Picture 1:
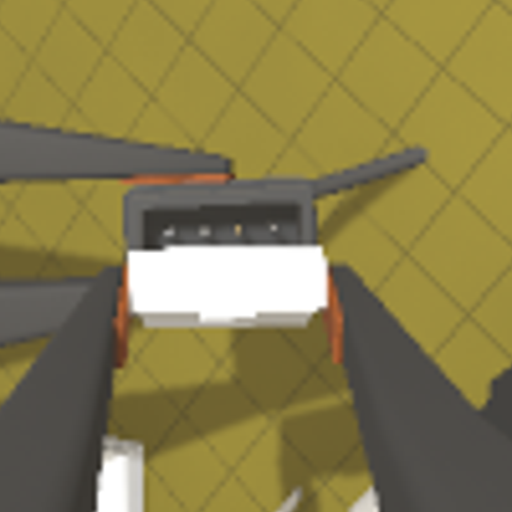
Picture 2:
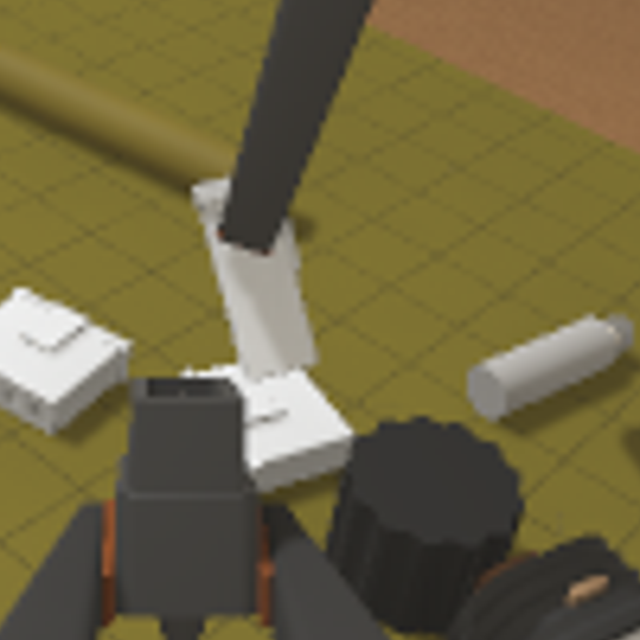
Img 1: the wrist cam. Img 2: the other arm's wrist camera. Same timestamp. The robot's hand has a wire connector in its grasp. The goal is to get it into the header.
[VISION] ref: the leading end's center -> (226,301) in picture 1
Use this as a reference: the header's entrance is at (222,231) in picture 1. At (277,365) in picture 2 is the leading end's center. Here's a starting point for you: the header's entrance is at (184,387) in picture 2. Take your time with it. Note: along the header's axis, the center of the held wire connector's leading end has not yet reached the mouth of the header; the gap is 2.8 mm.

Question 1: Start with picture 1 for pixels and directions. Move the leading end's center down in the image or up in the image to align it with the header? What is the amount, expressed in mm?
11.3 mm up
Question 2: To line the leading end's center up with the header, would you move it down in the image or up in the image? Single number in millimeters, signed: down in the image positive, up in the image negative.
-11.3
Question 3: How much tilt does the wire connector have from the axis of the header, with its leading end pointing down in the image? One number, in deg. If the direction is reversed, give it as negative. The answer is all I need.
15
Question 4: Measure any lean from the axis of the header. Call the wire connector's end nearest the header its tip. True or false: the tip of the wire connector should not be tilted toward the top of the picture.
False
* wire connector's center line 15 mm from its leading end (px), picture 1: (227,287)
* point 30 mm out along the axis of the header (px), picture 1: (225,246)
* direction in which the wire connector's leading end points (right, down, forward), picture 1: [-0.07, 0.34, 0.94]
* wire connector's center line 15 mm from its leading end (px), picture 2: (246,247)
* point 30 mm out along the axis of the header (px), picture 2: (187,142)
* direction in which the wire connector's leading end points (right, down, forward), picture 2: [0.26, 0.97, 0.02]
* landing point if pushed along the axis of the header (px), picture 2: (277,387)
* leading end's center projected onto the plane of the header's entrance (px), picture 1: (226,298)
